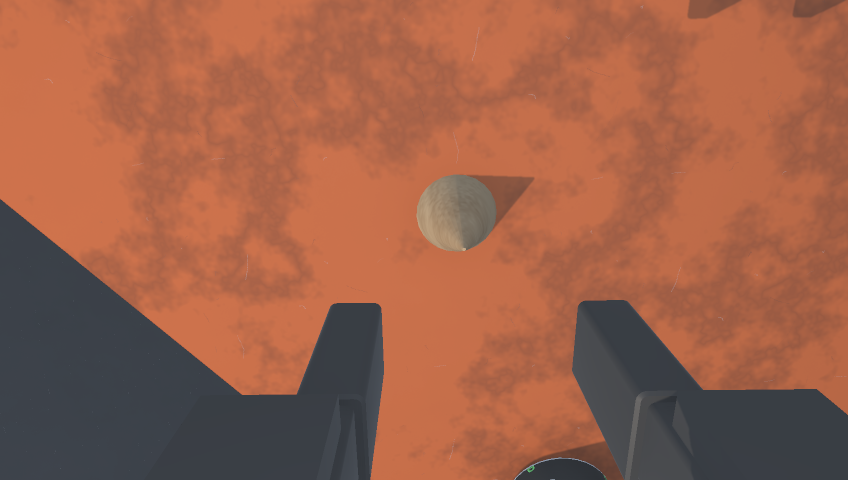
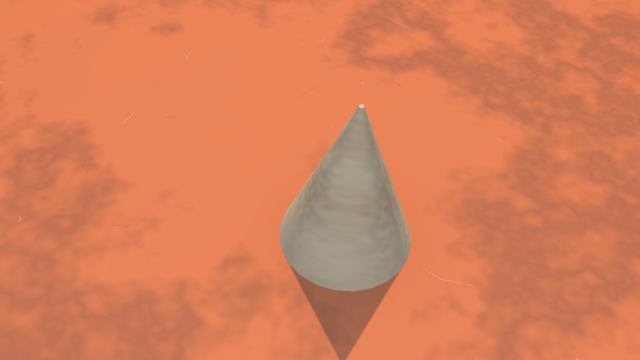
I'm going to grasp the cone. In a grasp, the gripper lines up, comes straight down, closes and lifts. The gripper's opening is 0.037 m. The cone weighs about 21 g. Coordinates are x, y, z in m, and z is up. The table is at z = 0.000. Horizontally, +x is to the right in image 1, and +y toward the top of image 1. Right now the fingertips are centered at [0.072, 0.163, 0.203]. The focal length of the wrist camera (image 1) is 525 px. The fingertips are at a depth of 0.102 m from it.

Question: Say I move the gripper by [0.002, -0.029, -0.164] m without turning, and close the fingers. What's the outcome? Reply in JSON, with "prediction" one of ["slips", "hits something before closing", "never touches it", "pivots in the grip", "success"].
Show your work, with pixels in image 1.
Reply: Open fingertips: [411, 229] and [484, 228]
Their height above the table: 0.039 m
Way in: clear.
The fingers overlap it by 0.022 m from their tips.
Width at the pads: 0.016 m
Once gripped, the pads press on it about 20° from head-on.
Weight: about 21 g
Center of mass: [458, 221], 0.002 m horizontally from the middle of where it's gripped
The pads can hold that.
Answer: {"prediction": "success"}

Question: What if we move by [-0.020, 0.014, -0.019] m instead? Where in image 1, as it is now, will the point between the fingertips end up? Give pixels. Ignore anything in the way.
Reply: [380, 241]

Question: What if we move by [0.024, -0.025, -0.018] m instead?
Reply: [565, 394]

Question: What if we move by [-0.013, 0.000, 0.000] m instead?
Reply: [412, 339]
